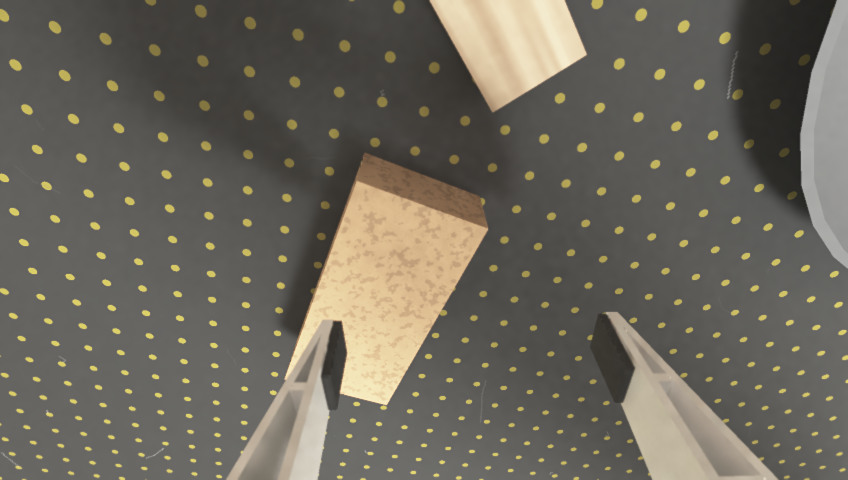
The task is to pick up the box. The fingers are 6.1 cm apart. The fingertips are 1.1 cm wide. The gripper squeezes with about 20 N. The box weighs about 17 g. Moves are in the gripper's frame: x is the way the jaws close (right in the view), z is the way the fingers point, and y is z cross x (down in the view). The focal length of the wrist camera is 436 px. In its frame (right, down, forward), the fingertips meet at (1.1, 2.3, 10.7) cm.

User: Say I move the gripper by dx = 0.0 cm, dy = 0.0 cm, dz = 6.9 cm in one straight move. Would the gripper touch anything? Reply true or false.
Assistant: true
